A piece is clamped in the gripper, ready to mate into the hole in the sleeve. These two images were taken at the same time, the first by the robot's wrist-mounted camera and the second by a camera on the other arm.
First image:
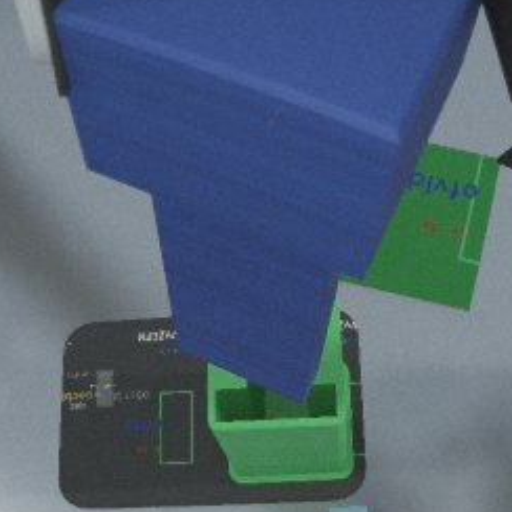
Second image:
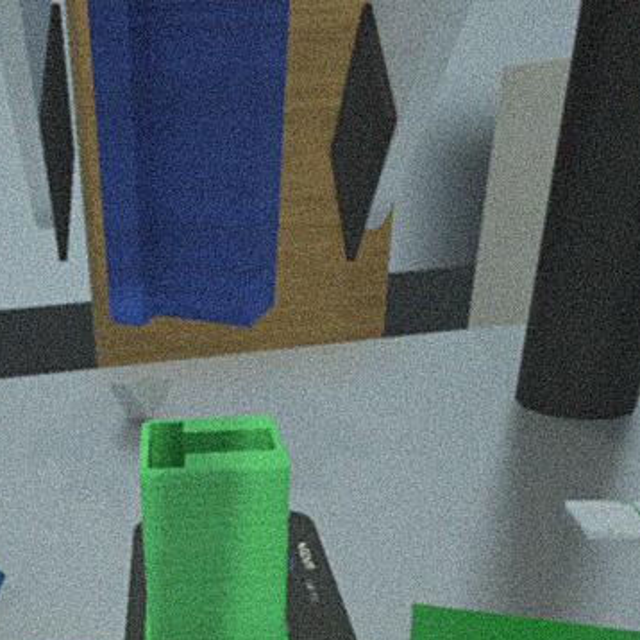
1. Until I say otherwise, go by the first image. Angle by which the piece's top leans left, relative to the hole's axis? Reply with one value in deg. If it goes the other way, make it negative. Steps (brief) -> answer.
Lower end at [268, 321]
50 mm back along its center line: [276, 208]
If it were straight, that would be at [241, 214]
The difference has a component of 34.9 px right
At about 5.75 px/mm, that's 34.9 / 5.75 = 6.1 mm
Its top leans asin(6.1 / 50) = 7° that way, so its lower end points left
So: -7

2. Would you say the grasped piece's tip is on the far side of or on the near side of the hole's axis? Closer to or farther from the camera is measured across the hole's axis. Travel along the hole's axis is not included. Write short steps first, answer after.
The first image: lower end at [268, 321], hole at [274, 362]
The second image: lower end at [200, 311], hole at [210, 441]
Let g be the gap along the axis, d the offset away from the first image's camera, and s the offset to the right in the first image
s ≈ 1.0 mm
In the first image it looks 9.2 mm out along the axis: 0.34 g + 0.94 d - 0.01 s = 9.2
In the second image it looks 29.3 mm out along the axis: 0.93 g + 0.09 d - 0.35 s = 29.3
Solving: g = 32.1 mm, d = -1.8 mm
So: Near side

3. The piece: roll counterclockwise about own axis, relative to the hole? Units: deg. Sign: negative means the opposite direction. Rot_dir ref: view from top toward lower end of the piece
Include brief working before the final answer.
Across its lower end, its midline runs from [212, 297] to [325, 346]
Matched to the hole, that would run from [206, 322] to [330, 320]
So it's rolled about 26° clockwise
So: -26

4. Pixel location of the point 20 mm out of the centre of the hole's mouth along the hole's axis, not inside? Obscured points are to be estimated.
[267, 334]

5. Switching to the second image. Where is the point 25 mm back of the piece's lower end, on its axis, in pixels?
[200, 193]

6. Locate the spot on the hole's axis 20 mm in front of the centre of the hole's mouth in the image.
[208, 361]

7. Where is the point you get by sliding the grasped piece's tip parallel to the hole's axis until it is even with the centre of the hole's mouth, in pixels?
[204, 443]

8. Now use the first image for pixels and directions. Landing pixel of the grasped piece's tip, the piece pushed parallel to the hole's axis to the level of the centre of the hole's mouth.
[280, 367]

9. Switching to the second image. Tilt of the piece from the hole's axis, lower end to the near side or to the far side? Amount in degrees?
7 degrees to the far side

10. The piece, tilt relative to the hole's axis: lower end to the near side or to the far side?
Far side
